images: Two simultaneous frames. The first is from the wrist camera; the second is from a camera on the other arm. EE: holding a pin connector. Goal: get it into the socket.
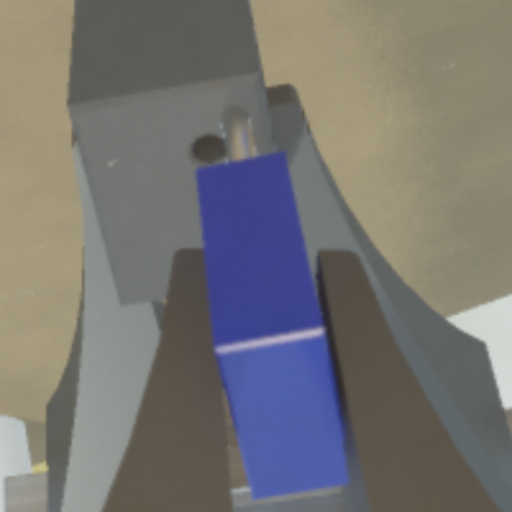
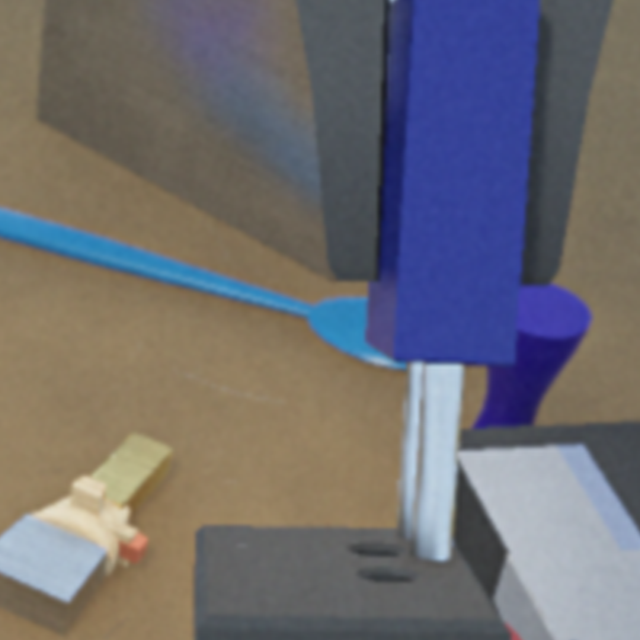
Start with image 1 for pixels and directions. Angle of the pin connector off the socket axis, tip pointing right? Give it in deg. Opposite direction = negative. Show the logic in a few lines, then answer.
Tip at x=242, y=149
30 mm back along its center line: x=270, y=320
If it were straight, that would be at x=264, y=333
The difference has a component of 7.8 px right
At about 10.9 px/mm, that's 7.8 / 10.9 = 0.7 mm
Its back end leans asin(0.7 / 30) = 1° that way, so its tip points left
Answer: -1

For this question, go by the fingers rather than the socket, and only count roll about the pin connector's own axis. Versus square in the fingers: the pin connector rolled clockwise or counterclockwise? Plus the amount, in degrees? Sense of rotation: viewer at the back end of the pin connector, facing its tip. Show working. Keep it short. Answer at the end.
Across its tip, its midline runs from x=228, y=151 to x=255, y=146
Square in the fingers, that would run from x=228, y=149 to x=255, y=148
So it's rolled about 13° counterclockwise
Answer: counterclockwise, 13°

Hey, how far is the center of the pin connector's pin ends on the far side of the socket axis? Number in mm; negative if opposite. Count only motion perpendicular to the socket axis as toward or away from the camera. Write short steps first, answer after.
Image 1: tip at x=242, y=149, socket at x=215, y=180
Image 2: tip at x=422, y=545, socket at x=382, y=561
Let g be the gap along the axis, d the offset away from image 1's camera, and s the offset to the right in image 1
s ≈ 3.3 mm
In image 1 it looks -3.2 mm out along the axis: 0.59 g + 0.81 d - 0.01 s = -3.2
In image 2 it looks 1.4 mm out along the axis: 0.97 g - 0.24 d + 0.01 s = 1.4
Solving: g = 0.4 mm, d = -4.2 mm
Answer: -4.2

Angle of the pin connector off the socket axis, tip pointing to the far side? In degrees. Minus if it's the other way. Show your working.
Tip at x=242, y=149
30 mm back along its center line: x=270, y=320
If it were straight, that would be at x=264, y=333
The difference has a component of 11.9 px to the near side
At about 8.32 px/mm, that's 11.9 / 8.32 = 1.4 mm
Its back end leans asin(1.4 / 30) = 3° that way, so its tip points to the far side
Answer: 3
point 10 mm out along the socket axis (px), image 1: x=220, y=235
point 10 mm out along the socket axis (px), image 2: x=387, y=435
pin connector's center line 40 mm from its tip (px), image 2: x=455, y=33
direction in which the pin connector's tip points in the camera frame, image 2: [-0.04, 0.99, 0.13]
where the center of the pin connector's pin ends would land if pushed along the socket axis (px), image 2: x=422, y=550
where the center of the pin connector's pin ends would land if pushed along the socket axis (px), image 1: x=241, y=146

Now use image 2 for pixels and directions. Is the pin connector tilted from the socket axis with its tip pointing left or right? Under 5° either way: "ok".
ok

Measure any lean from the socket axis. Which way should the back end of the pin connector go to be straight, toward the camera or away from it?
Toward the camera, by 3°.

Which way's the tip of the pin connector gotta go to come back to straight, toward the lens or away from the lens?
Away
